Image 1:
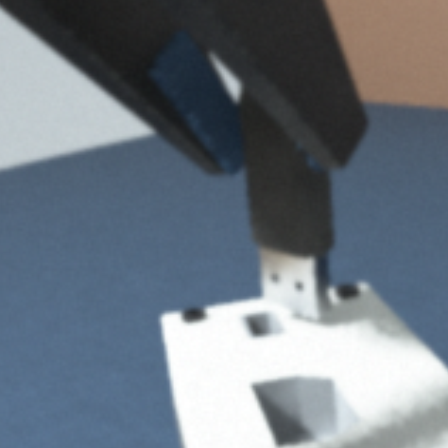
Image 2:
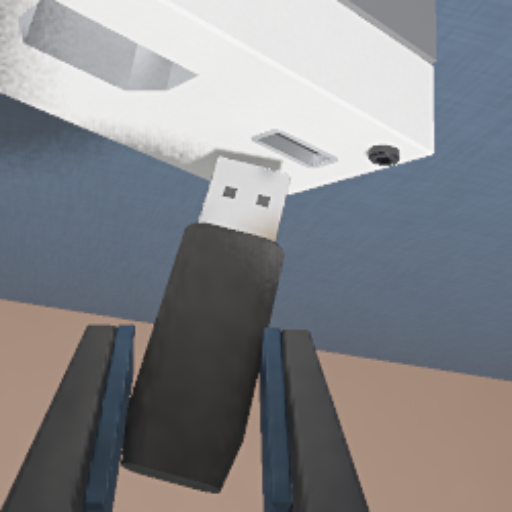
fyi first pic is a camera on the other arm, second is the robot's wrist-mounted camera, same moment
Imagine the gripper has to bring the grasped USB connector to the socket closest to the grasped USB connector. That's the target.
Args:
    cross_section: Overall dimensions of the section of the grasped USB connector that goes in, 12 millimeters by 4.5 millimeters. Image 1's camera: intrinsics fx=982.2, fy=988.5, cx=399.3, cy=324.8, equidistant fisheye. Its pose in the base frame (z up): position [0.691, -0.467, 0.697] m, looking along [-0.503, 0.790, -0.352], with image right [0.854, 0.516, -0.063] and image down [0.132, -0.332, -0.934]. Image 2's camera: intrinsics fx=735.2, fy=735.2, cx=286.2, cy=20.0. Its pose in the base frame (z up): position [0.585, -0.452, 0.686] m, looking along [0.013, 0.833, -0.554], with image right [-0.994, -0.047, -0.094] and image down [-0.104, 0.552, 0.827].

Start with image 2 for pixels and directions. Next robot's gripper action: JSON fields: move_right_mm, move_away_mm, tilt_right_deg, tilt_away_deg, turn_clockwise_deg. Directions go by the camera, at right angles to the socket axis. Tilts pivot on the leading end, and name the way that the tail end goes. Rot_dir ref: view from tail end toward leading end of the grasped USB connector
{"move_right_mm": 6.2, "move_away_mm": -3.1, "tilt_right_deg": 7, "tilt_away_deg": 7, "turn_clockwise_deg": 38}
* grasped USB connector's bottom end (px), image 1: [297, 306]
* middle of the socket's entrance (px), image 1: [261, 324]
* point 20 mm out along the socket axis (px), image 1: [249, 214]
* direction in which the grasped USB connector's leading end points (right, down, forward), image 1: [0.02, 0.86, 0.51]
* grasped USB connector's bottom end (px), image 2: [253, 171]
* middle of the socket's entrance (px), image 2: [295, 149]
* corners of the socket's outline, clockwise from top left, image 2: [256, 139], [277, 131], [332, 159], [311, 165]
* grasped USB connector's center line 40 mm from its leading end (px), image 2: [179, 446]
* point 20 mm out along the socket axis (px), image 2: [283, 277]
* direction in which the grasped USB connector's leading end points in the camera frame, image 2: [0.21, -0.73, 0.65]
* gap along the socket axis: 3.2 mm
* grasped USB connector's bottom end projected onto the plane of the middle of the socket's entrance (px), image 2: [256, 153]
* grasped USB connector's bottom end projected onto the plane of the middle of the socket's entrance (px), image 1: [299, 323]
